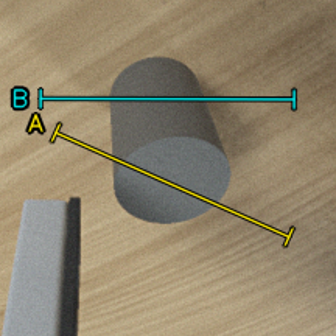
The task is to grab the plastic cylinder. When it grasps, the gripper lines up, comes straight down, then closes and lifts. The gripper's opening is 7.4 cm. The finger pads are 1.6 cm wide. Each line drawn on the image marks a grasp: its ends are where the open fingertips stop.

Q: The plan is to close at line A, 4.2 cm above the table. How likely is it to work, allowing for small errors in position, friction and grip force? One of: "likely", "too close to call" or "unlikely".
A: unlikely
